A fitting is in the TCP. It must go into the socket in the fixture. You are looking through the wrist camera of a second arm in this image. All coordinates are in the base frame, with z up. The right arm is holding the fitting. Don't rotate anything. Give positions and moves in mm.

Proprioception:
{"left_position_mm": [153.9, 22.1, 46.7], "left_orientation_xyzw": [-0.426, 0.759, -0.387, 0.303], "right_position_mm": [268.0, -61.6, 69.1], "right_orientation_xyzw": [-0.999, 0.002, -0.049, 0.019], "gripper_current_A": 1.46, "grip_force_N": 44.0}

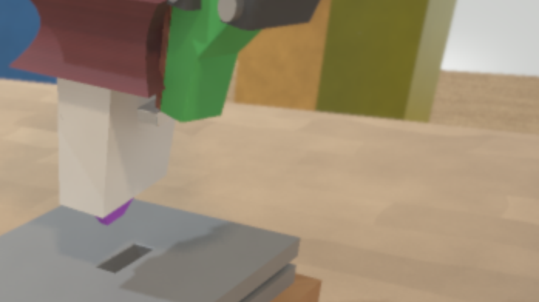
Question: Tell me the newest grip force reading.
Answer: 44.0 N
